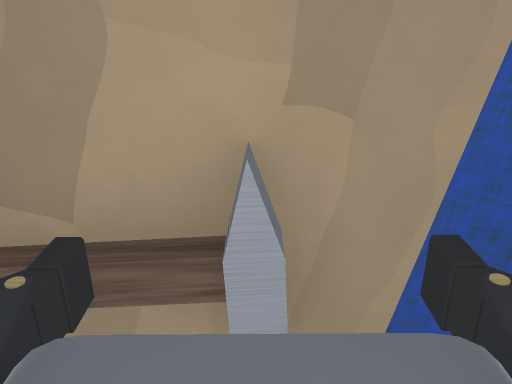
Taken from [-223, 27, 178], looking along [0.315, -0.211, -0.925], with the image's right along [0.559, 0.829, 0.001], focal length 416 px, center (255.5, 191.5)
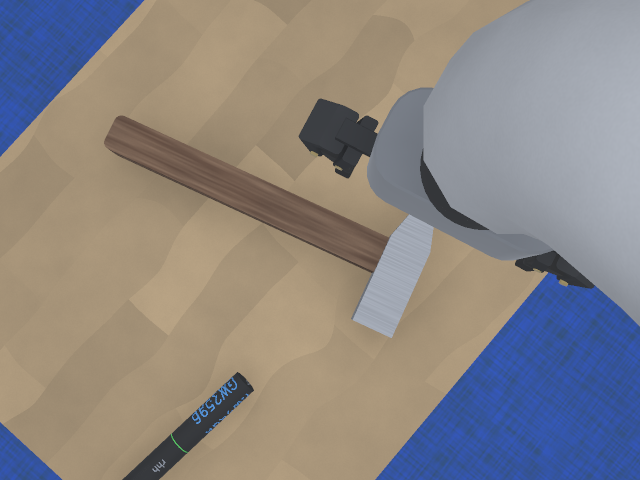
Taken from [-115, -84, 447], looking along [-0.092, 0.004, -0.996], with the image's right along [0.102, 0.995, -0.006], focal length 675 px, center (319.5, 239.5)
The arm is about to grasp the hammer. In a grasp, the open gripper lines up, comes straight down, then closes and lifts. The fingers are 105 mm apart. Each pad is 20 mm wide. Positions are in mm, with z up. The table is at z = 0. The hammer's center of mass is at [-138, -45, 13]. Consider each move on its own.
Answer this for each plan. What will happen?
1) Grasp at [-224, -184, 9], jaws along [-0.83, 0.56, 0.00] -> It swings in the fingers, since they grip too far from its center of mass.
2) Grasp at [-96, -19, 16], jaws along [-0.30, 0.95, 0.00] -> It slips out as the fingers close.
